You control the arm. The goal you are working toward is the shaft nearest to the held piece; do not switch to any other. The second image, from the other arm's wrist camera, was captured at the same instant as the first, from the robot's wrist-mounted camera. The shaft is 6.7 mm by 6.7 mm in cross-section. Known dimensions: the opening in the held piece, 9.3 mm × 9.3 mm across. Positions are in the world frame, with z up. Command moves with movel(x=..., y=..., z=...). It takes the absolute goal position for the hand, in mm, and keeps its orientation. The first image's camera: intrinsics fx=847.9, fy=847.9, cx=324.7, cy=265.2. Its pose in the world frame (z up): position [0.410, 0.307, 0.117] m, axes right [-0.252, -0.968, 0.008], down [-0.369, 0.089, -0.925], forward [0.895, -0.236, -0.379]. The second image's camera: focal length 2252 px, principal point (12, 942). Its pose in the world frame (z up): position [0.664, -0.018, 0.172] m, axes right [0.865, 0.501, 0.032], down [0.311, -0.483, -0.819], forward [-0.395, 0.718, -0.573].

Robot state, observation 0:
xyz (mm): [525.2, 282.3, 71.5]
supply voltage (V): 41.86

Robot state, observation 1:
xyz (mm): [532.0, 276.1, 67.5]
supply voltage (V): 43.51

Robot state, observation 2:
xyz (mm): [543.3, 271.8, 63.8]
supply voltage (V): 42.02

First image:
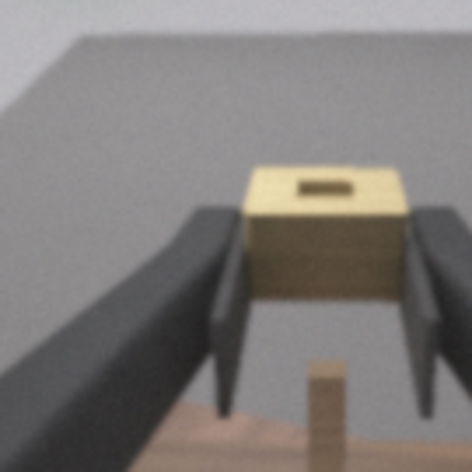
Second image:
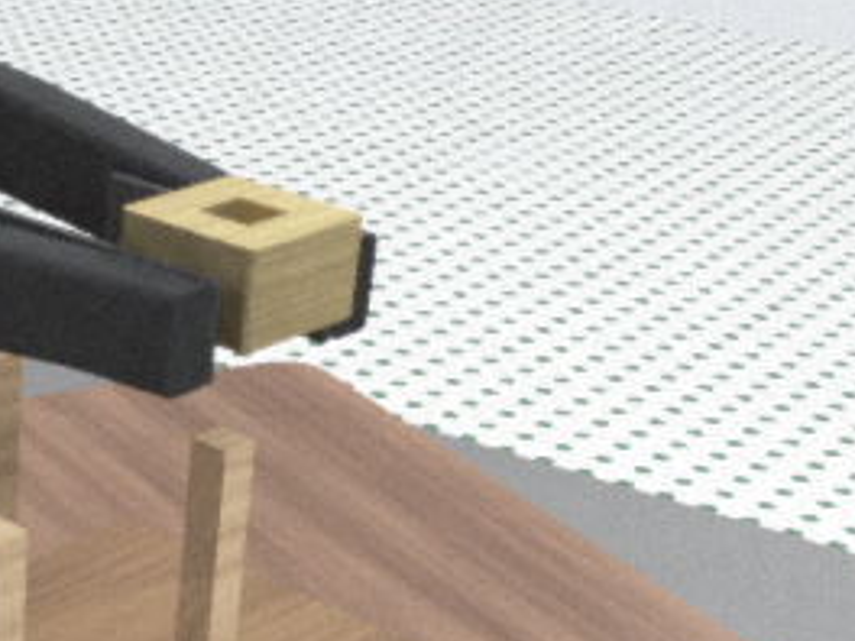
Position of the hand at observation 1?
[532.0, 276.1, 67.5]

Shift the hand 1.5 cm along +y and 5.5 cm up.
movel(x=543.3, y=286.8, z=118.8)

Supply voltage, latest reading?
42.02 V
